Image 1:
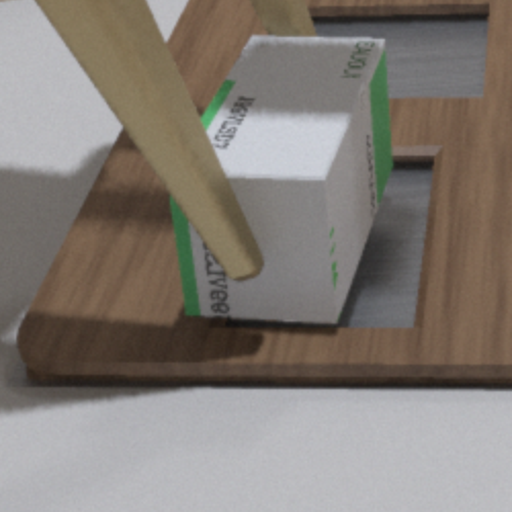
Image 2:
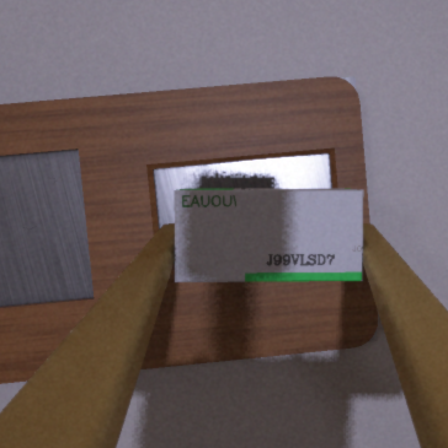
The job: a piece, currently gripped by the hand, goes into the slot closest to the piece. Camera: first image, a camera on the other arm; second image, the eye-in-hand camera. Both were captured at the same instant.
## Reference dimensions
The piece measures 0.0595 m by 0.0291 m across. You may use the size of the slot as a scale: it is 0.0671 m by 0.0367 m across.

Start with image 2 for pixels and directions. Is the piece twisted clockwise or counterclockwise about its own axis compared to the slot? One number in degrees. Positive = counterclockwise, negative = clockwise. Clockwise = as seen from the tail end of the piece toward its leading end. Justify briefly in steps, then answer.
Across its leading end, its midline runs from [187, 227] to [343, 226]
Matched to the slot, that would run from [188, 234] to [343, 219]
So it's rolled about 5° clockwise
So: -5
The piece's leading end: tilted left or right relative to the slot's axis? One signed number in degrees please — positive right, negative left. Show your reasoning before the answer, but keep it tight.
Leading end at [266, 227]
30 mm back along its center line: [269, 235]
If it were straight, that would be at [269, 235]
The difference has a component of 0.0 px right
At about 3.15 px/mm, that's 0.0 / 3.15 = 0.0 mm
Its tail end leans asin(0.0 / 30) = 0° that way
So: 0
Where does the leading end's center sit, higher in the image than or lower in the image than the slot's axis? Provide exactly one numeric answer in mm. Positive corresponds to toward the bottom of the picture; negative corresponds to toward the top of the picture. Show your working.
Leading end at [266, 227], slot at [246, 209]
Gap along the axis ≈ 2.2 mm
Pushed straight in, it lands at [266, 226]
Its miss has a component of 17.0 px toward the bottom of the picture
Scale that way ≈ 2.63 px/mm
Offset = 17.0 / 2.63 = 6.5 mm
So: 6.5
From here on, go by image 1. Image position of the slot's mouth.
[336, 228]
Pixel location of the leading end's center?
[297, 237]
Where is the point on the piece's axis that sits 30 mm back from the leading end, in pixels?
[284, 105]
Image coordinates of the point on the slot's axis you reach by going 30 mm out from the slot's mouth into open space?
[325, 99]
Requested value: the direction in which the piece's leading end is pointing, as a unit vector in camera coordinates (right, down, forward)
[0.06, 0.90, 0.44]
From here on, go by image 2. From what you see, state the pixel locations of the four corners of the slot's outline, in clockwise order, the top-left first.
[152, 169], [330, 153], [338, 249], [161, 266]
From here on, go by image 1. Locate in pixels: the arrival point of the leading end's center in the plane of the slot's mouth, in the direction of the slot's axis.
[298, 246]
